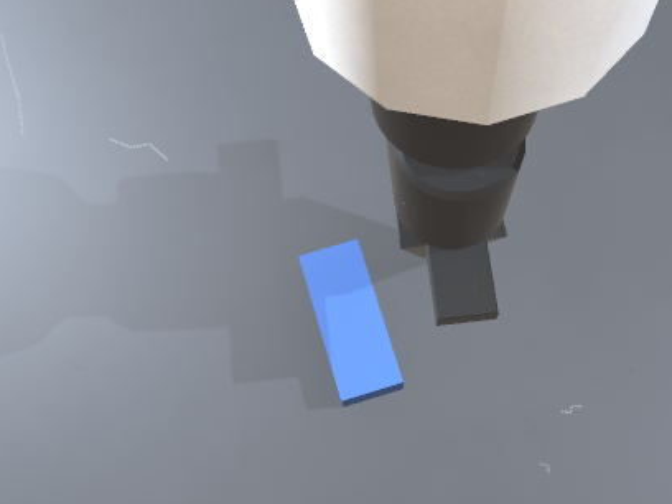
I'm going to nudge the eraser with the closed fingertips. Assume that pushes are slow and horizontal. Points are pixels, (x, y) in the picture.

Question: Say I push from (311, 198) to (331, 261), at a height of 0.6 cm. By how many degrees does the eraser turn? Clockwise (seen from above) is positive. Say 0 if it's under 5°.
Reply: 0
